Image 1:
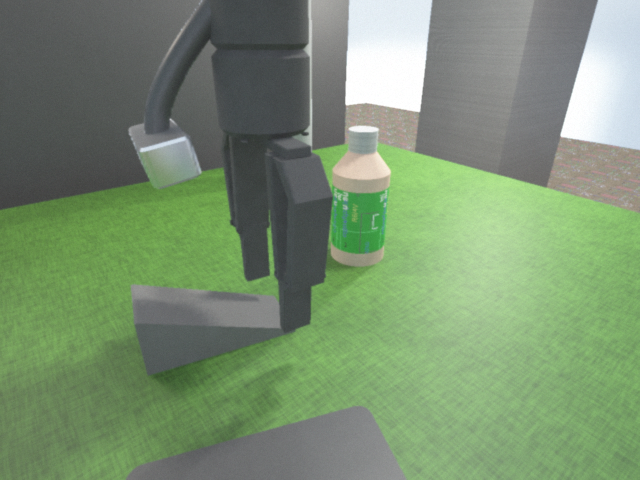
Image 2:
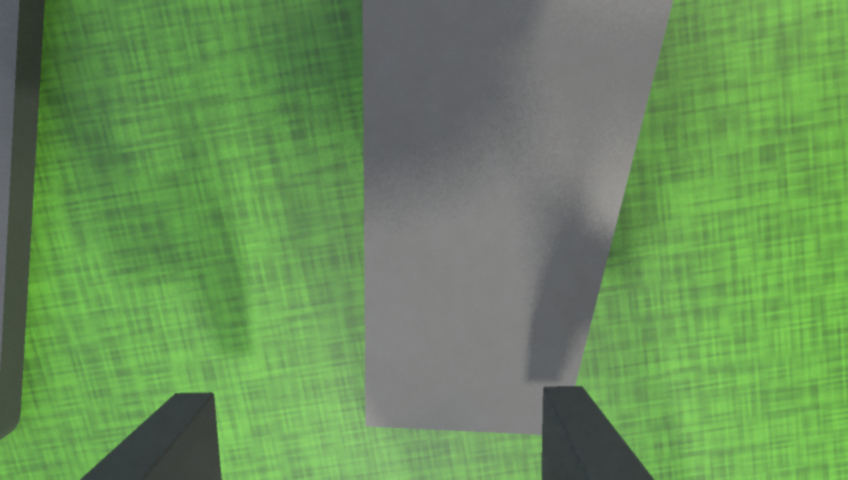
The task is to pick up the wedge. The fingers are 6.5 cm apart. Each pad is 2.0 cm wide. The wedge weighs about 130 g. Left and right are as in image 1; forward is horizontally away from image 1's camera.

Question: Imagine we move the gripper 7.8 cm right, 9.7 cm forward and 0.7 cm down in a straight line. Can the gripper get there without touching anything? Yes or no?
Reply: No
